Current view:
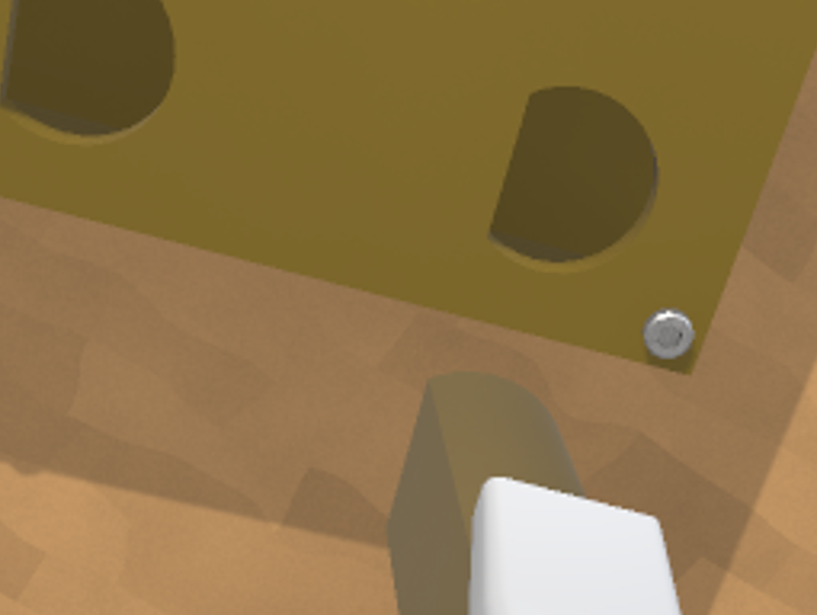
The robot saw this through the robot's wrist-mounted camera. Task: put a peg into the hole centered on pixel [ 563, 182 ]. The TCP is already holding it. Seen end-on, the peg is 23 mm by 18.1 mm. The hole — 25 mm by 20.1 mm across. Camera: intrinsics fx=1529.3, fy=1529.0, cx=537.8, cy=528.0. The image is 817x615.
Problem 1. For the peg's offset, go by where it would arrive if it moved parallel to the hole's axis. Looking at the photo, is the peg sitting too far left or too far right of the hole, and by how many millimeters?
Too far left, 16.9 mm
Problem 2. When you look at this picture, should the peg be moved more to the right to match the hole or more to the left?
right
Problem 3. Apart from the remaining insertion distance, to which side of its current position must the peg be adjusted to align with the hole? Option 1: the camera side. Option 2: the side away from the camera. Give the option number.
1
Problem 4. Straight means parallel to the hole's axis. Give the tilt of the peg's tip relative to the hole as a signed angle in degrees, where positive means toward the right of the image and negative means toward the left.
-6°
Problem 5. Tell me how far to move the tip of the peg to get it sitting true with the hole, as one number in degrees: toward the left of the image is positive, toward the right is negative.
-6°
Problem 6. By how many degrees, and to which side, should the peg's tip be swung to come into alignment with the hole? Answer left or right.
6 degrees, right
